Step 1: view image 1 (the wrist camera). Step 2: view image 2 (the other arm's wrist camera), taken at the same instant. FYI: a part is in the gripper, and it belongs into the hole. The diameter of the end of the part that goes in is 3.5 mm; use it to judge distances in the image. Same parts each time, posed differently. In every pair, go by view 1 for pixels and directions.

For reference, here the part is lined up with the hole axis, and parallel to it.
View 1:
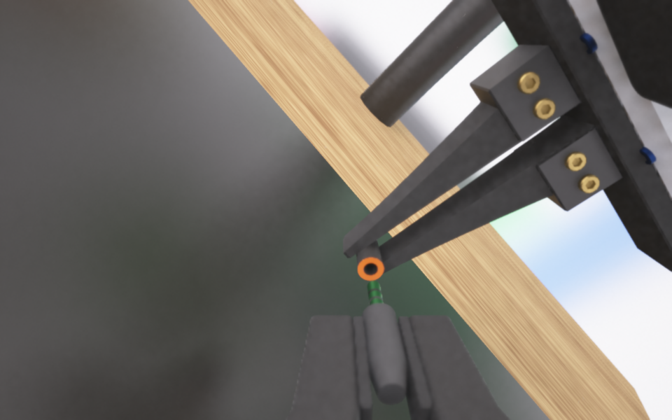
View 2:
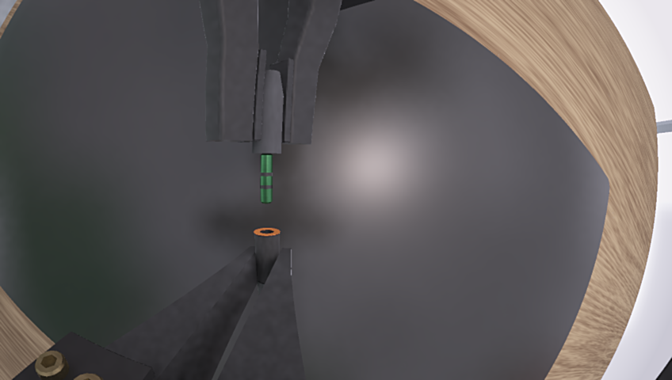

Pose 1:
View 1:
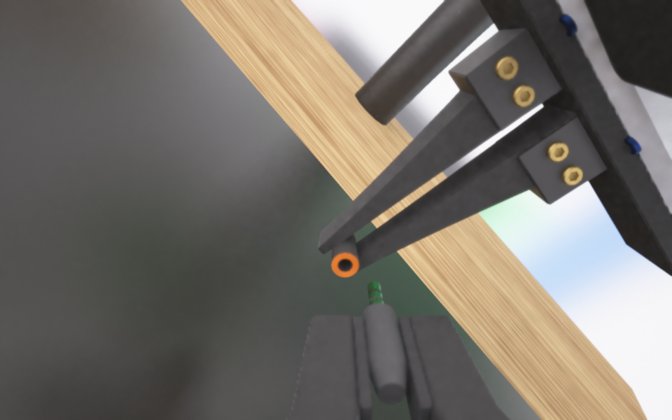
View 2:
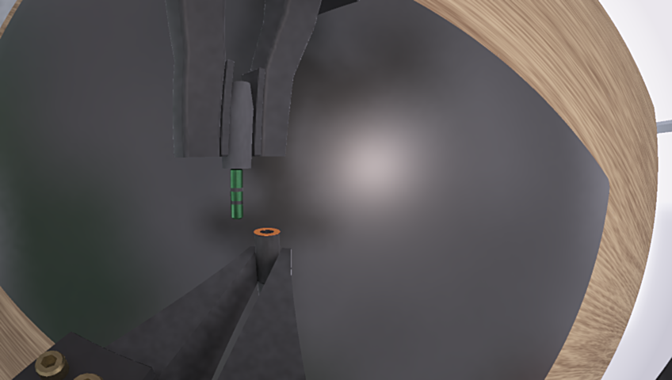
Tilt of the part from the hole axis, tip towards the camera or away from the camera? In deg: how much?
0°

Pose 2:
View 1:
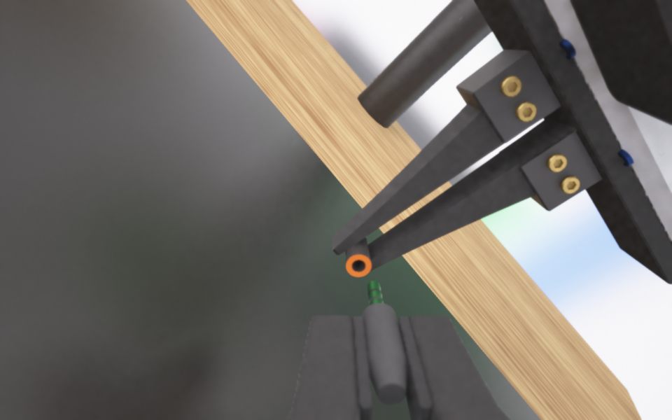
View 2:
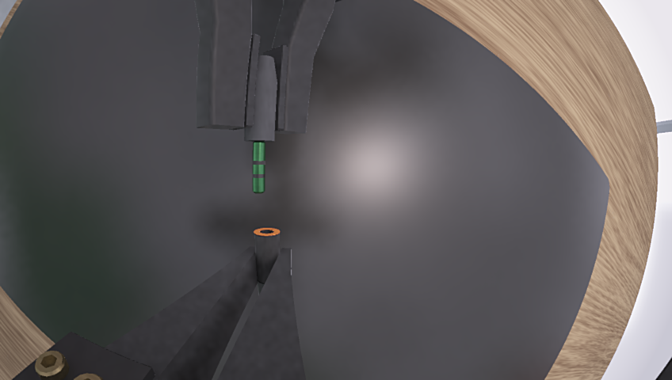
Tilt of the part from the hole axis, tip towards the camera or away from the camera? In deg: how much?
0°

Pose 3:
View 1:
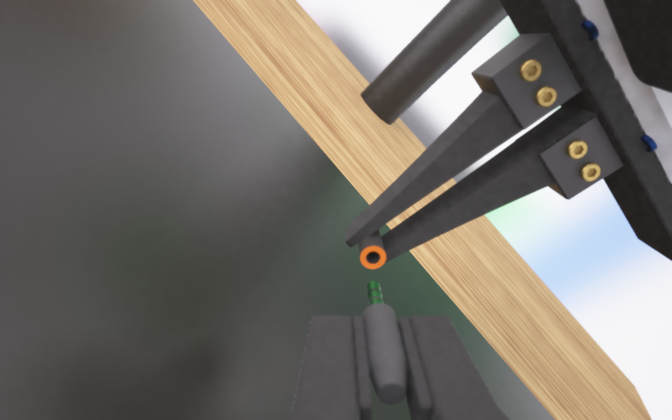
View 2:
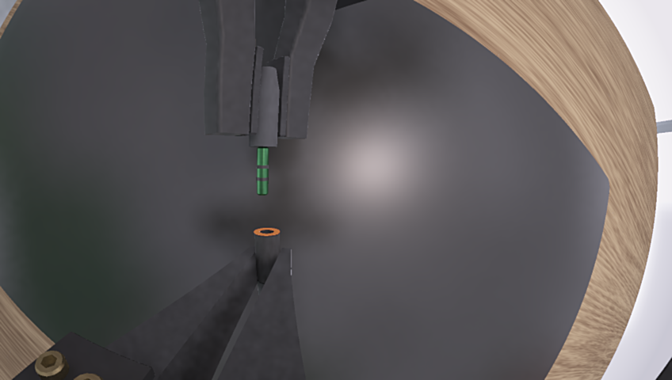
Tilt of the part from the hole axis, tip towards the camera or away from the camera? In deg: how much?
0°

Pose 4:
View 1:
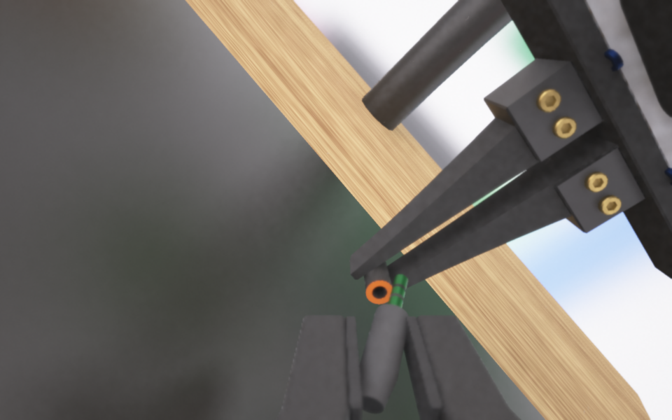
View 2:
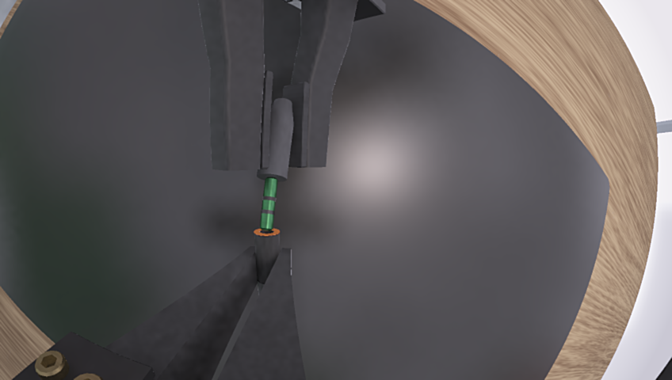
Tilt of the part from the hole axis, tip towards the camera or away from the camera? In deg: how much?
6° towards
